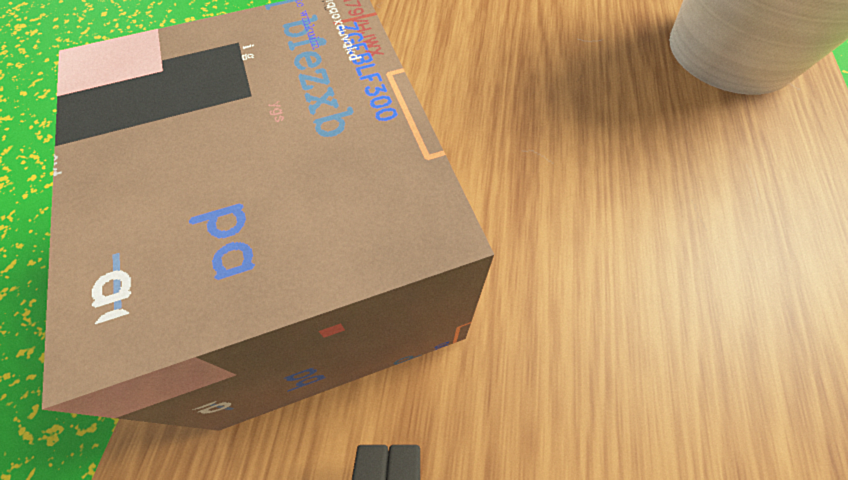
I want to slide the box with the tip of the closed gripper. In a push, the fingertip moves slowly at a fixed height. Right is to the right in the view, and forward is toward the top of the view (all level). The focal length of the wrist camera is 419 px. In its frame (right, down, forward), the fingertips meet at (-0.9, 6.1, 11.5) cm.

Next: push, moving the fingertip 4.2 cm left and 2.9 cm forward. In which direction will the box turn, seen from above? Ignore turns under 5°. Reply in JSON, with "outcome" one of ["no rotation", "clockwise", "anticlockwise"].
{"outcome": "clockwise"}

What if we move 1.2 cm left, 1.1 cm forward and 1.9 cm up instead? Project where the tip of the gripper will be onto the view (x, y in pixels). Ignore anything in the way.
(335, 412)

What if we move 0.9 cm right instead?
(421, 463)

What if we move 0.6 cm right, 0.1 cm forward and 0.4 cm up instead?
(409, 457)
